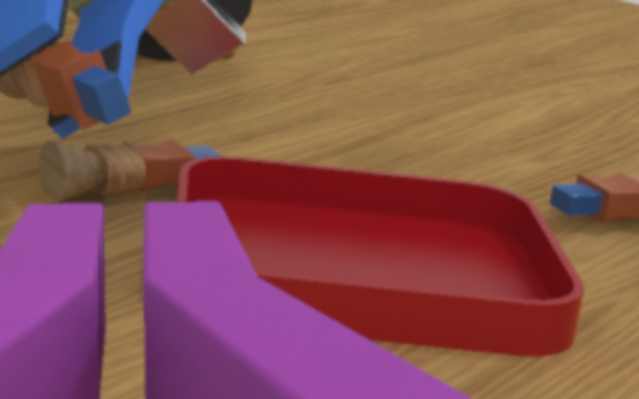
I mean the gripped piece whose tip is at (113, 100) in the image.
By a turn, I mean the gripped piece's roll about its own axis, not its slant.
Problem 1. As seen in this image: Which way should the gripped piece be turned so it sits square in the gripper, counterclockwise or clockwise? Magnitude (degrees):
26° counterclockwise

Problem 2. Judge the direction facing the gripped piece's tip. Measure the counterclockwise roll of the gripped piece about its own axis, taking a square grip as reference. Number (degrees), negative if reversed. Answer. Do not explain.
-26
